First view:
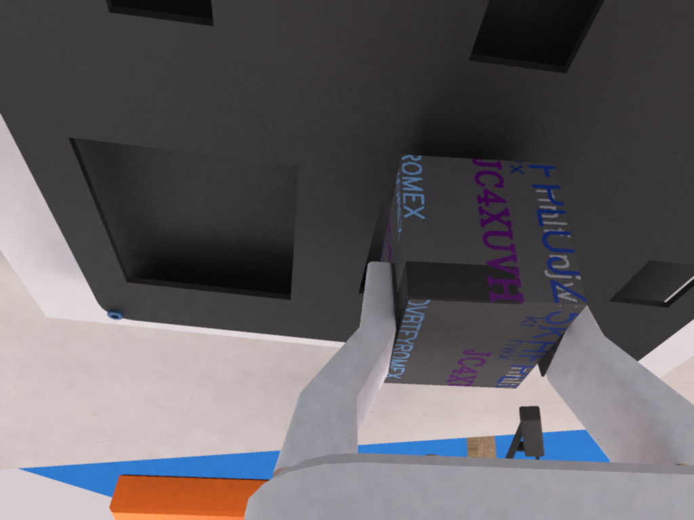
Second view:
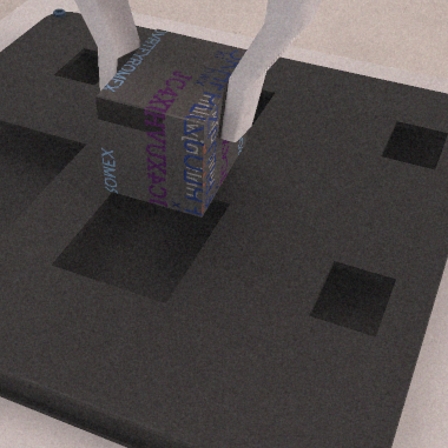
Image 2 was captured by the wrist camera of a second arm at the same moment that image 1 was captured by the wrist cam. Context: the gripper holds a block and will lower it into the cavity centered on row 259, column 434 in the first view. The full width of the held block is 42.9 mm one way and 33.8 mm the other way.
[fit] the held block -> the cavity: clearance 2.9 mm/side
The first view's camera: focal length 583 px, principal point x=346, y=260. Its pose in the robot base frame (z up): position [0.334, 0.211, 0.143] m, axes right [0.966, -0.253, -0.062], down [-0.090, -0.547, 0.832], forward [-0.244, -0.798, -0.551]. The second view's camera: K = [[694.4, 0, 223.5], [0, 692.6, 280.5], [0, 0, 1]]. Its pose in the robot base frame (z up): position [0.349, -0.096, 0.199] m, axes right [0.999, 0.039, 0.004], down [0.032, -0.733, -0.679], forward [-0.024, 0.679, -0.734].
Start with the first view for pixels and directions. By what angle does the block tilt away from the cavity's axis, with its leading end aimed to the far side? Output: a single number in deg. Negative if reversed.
-1

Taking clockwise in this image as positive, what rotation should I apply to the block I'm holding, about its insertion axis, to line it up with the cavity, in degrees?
+3°

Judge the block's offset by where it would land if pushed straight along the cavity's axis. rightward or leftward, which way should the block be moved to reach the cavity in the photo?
leftward

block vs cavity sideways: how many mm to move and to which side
6 mm, left

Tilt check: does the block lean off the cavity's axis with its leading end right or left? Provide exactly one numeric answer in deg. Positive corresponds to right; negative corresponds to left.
-2

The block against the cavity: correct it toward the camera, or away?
away

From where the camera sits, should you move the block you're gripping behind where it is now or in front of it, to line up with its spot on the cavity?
Behind

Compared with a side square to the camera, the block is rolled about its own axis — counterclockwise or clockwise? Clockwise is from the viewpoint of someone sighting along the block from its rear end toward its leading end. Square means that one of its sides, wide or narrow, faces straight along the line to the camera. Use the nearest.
Clockwise
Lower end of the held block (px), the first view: x=456, y=217
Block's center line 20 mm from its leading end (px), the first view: x=463, y=286
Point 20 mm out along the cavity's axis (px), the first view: x=435, y=319
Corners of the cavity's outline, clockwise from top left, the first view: x=381, y=200, x=529, y=218, x=475, y=305, x=358, y=293
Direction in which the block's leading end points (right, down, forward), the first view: [0.02, -0.84, 0.55]
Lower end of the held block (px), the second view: x=179, y=165
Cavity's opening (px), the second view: x=144, y=233
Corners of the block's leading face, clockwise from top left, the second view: x=159, y=120, x=246, y=142, x=201, y=218, x=106, y=190
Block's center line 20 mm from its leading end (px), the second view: x=178, y=116
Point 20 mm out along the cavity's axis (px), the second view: x=139, y=184
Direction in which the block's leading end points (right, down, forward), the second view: [-0.04, 0.67, 0.74]
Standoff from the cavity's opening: 6 mm
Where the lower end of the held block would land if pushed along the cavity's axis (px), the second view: x=179, y=179
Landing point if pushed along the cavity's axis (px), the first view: x=455, y=198

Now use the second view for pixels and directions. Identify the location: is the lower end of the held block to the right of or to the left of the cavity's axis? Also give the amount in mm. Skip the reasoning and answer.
13 mm right

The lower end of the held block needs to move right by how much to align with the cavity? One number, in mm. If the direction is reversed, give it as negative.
-13
